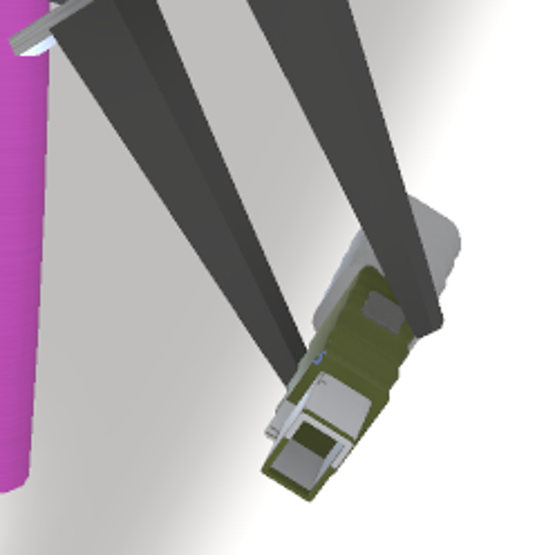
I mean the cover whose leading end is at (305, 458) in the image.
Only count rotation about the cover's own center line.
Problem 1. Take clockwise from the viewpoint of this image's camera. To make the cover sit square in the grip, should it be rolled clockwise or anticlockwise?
clockwise
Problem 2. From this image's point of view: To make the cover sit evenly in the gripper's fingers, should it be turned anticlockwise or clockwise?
clockwise
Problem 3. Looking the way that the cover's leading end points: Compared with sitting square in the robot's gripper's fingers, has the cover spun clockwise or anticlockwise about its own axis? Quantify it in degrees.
clockwise, 26.1 deg
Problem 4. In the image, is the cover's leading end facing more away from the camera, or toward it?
toward
